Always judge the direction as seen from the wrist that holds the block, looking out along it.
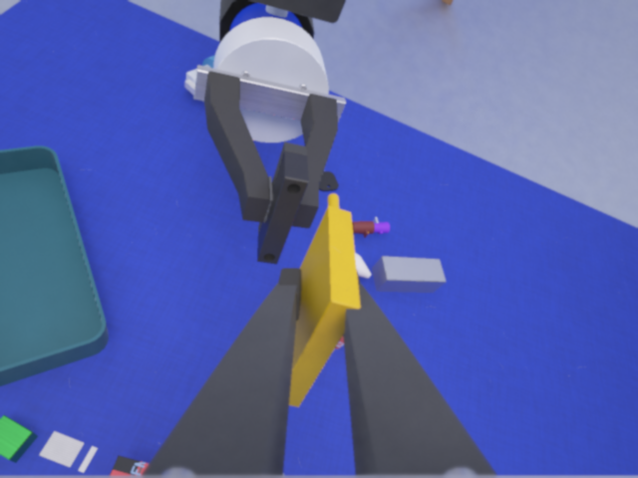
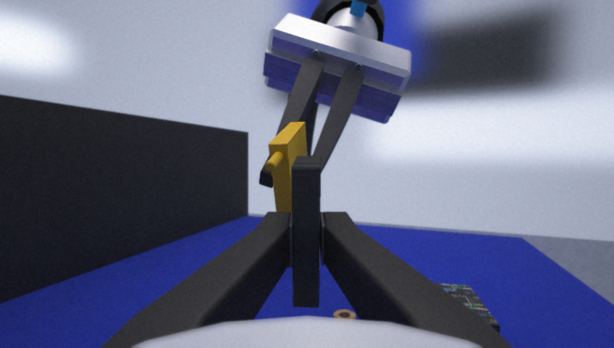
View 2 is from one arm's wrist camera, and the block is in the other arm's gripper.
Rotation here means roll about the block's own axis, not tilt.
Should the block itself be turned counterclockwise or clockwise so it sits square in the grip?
counterclockwise
